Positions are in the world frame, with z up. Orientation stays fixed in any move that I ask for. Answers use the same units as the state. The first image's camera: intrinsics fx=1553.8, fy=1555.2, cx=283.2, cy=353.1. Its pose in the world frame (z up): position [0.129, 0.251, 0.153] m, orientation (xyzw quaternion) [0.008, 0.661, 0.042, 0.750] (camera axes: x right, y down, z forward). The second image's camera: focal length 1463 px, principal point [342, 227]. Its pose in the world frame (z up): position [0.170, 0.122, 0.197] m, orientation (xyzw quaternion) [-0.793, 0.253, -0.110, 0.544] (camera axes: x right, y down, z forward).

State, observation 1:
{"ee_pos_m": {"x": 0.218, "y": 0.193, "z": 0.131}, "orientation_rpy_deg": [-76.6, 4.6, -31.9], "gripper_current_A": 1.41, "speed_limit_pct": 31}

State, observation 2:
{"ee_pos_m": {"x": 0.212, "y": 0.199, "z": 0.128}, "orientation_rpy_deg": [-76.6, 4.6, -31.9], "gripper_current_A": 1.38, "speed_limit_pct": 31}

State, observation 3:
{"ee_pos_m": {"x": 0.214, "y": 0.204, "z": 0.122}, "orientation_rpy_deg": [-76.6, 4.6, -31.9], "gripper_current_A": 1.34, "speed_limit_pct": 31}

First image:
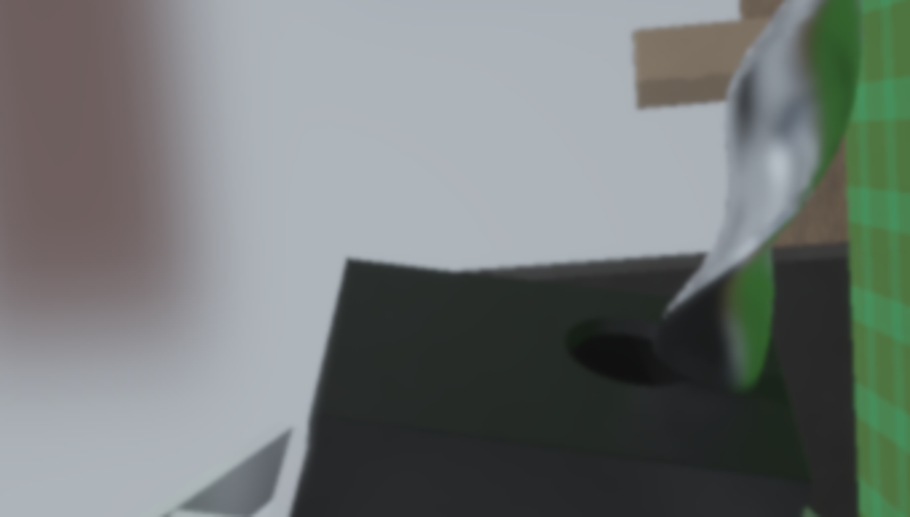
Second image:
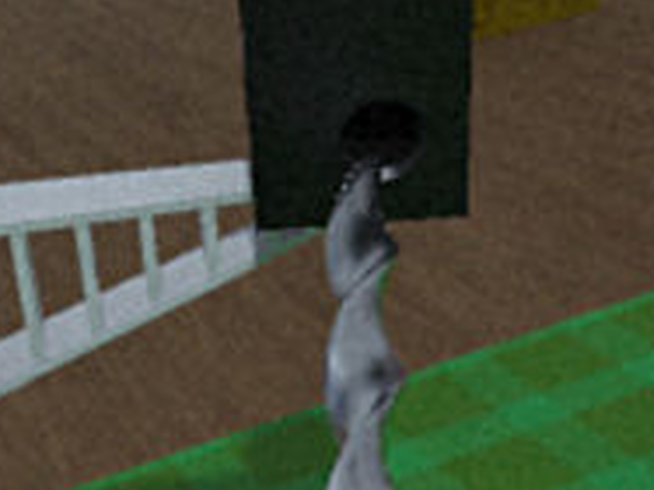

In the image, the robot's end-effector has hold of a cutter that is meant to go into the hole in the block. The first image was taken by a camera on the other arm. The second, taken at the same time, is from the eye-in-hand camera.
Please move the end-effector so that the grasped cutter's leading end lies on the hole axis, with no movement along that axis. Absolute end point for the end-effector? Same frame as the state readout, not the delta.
{"x": 0.216, "y": 0.202, "z": 0.127}
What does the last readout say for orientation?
[-76.6, 4.6, -31.9]
